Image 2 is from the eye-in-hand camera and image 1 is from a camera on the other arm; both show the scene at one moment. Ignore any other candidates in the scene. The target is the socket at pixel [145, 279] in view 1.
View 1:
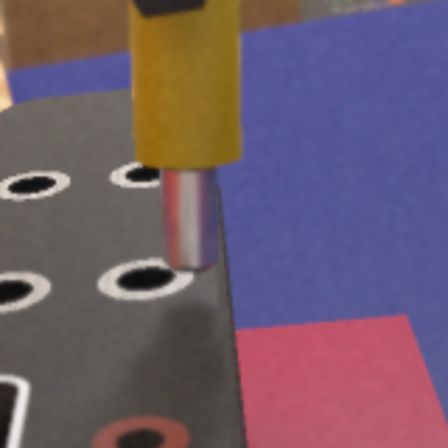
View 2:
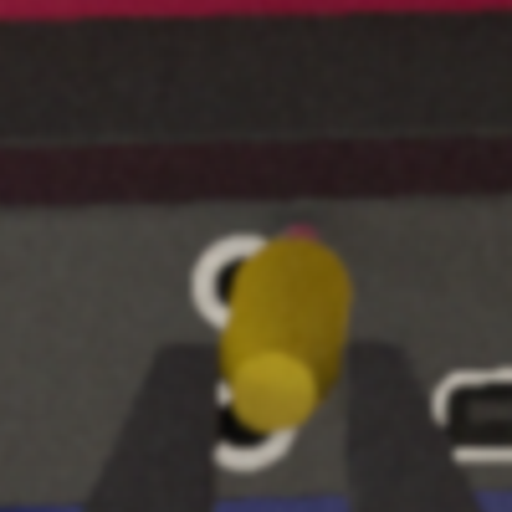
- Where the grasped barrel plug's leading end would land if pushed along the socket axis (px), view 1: x=193, y=296
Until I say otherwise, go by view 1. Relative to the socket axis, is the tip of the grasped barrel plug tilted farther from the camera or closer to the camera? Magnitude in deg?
Closer, 7.3 degrees
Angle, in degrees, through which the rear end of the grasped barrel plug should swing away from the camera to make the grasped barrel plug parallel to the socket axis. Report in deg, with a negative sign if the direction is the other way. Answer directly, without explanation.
-7.3
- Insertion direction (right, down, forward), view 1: [0.13, 0.93, 0.34]
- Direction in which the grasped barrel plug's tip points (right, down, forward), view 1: [0.04, 0.97, 0.23]
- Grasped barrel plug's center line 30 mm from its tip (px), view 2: x=276, y=377
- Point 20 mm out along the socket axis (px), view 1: x=122, y=92
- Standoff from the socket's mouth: 3 mm
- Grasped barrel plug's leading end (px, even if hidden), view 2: x=301, y=249
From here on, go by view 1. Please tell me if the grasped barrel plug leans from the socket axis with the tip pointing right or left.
Left
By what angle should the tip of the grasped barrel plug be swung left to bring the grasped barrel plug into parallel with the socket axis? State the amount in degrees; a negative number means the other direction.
-4.9
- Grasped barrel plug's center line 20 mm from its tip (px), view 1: x=185, y=64
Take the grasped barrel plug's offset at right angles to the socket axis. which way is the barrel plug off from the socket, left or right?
right
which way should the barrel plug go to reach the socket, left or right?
left
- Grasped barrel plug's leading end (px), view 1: x=190, y=267
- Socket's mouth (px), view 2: x=244, y=284
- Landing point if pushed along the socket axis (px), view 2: x=299, y=236
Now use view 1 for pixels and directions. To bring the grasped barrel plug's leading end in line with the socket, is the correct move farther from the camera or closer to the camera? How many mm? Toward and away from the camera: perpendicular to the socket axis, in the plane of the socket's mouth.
Farther, 6 mm
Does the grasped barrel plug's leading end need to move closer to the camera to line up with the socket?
No
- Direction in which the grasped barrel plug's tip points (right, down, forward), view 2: [0.07, -0.18, 0.98]
